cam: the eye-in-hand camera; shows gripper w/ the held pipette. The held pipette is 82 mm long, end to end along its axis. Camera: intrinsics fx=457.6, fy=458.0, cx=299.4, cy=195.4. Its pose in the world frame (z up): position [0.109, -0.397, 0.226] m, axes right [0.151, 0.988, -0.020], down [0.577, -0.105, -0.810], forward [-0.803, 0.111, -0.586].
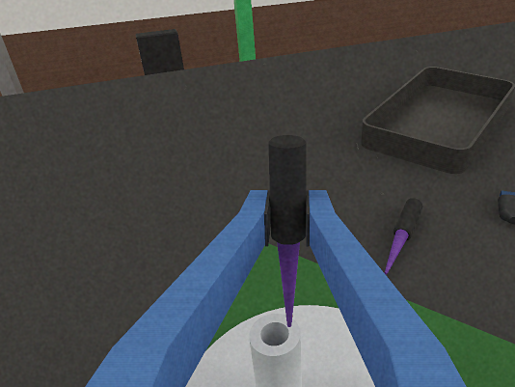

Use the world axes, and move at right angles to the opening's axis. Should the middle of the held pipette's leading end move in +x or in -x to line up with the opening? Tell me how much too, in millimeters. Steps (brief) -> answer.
Move right ≈ -6.5 mm, along [0.06, 1.00, 0.00]
Move away from the camera ≈ 3.1 mm, along [-1.00, 0.06, 0.00]
x: -6.5 × 0.06 + 3.1 × -1.0 = -3.5 mm
Answer: -x, 3.5 mm
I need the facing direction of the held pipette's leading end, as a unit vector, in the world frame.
[0.21, -0.05, -0.98]
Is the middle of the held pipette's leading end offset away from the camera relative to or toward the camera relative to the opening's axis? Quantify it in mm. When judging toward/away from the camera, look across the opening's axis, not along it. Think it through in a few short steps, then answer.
Leading end at (289, 325), opening at (274, 333)
Gap along the axis ≈ 8.5 mm
Pushed straight in, it lands at (290, 338)
Its miss has a component of 5.8 px toward the camera
Scale that way ≈ 1.9 px/mm
Offset = 5.8 / 1.9 = 3.1 mm
Answer: Toward, 3.1 mm
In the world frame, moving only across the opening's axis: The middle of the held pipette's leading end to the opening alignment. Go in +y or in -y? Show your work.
Move right ≈ -6.5 mm, along [0.06, 1.00, 0.00]
Move away from the camera ≈ 3.1 mm, along [-1.00, 0.06, 0.00]
y: -6.5 × 1.0 + 3.1 × 0.06 = -6.3 mm
Answer: -y
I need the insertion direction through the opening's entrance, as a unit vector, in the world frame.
[0.00, 0.00, -1.00]
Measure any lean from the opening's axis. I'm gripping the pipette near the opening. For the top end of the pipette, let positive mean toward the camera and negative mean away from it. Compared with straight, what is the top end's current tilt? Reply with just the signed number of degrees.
-12
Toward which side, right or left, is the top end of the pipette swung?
right
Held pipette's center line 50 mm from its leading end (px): (288, 220)
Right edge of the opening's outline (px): (289, 332)
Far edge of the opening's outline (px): (274, 322)
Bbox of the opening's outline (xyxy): [260, 322, 289, 345]
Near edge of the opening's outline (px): (275, 345)
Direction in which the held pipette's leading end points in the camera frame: [0.00, 0.92, 0.40]
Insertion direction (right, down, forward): [0.02, 0.81, 0.59]
